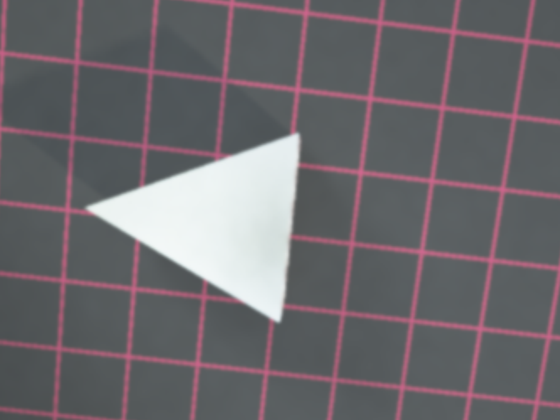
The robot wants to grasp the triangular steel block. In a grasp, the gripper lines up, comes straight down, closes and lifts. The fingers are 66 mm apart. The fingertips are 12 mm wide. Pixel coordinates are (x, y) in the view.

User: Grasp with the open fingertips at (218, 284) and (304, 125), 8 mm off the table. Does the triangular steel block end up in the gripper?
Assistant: Yes.
